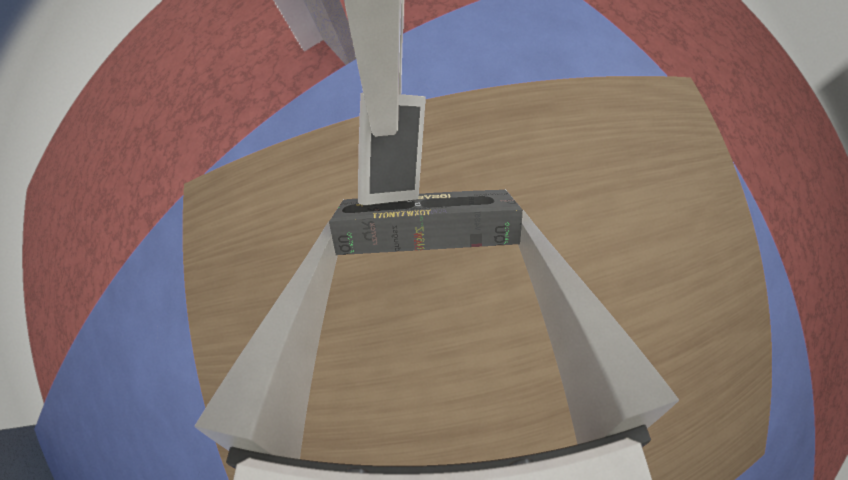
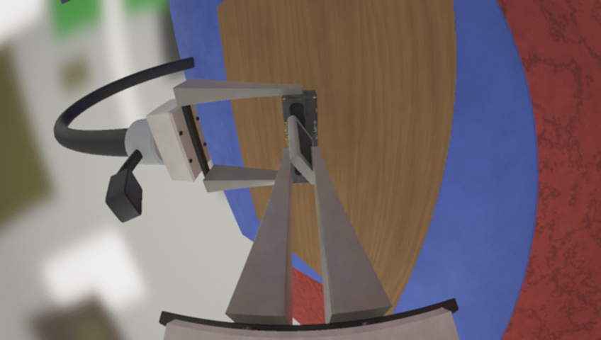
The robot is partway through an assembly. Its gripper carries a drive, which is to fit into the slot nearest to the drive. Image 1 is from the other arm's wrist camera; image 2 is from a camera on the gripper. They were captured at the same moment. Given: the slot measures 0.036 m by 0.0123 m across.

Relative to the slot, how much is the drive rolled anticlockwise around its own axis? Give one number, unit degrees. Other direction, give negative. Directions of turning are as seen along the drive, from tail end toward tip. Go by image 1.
30
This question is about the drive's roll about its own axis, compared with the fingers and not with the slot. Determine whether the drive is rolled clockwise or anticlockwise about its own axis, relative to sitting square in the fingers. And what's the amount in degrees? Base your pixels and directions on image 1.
anticlockwise, 30 degrees
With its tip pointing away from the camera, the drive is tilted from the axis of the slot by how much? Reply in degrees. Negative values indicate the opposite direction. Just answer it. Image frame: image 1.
-2
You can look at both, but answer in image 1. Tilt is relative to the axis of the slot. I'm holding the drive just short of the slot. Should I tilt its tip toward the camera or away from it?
Away from the camera.
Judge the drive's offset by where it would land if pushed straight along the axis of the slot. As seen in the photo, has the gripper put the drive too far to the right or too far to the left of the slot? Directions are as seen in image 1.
It has put it too far to the right.
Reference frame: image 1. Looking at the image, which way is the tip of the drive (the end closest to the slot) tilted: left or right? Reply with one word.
left
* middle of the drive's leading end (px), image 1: (389, 199)
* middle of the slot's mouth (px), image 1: (378, 206)
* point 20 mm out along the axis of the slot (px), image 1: (373, 166)
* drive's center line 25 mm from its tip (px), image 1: (391, 148)
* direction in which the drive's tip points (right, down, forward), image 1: [-0.07, 0.90, 0.43]
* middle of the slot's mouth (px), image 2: (297, 122)
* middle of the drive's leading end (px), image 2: (300, 129)
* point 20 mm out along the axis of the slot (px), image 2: (298, 133)
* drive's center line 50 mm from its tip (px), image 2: (305, 170)
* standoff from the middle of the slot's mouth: 2 mm
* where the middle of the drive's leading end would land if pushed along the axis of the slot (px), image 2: (300, 128)
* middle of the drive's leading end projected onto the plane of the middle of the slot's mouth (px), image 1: (389, 204)
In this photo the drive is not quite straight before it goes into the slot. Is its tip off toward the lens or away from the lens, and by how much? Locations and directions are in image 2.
Toward the lens, 8°
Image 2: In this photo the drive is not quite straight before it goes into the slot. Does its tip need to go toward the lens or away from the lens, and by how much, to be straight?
Away from the lens, 8°
